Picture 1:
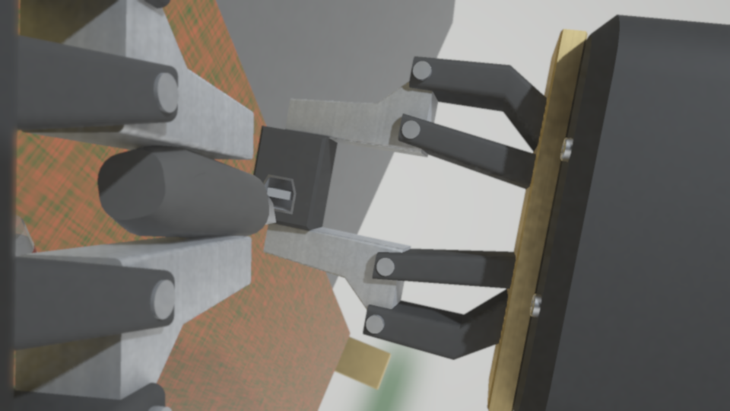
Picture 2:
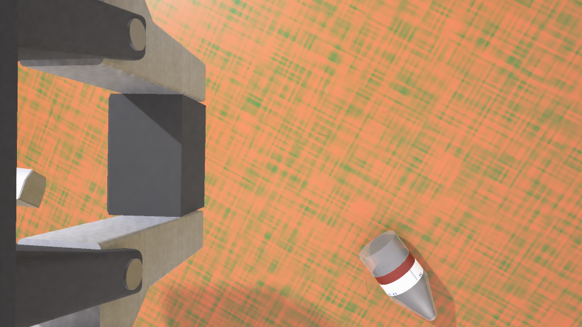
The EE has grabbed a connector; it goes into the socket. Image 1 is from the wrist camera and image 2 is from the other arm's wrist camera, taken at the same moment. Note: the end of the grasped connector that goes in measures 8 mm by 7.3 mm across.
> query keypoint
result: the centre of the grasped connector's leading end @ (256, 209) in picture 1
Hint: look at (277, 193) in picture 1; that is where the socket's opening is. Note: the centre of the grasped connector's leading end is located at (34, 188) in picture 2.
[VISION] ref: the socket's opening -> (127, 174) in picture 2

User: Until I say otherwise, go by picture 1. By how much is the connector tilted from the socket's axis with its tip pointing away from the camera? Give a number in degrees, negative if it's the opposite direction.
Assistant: 1.0
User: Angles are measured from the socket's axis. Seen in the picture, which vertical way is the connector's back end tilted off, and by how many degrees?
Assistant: Up, 4.9°
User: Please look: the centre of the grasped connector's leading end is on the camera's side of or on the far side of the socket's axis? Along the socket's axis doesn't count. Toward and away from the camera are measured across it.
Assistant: Camera's side
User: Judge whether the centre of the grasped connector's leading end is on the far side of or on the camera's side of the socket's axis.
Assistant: Camera's side
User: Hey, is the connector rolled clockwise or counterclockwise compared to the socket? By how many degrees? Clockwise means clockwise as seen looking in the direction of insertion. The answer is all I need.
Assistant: 21.3 degrees counterclockwise
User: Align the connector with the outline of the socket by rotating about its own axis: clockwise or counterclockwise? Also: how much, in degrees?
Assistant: 21.3 degrees clockwise
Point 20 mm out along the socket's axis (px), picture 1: (251, 192)
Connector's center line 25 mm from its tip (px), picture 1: (211, 200)
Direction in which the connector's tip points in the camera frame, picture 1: [0.12, 0.07, 0.99]
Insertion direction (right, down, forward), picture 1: [0.14, -0.01, 0.99]
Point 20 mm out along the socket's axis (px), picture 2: (44, 172)
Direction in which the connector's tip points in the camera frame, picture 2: [0.99, 0.11, -0.06]
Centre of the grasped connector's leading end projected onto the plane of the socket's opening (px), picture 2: (122, 190)
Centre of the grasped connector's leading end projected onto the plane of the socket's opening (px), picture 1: (283, 208)
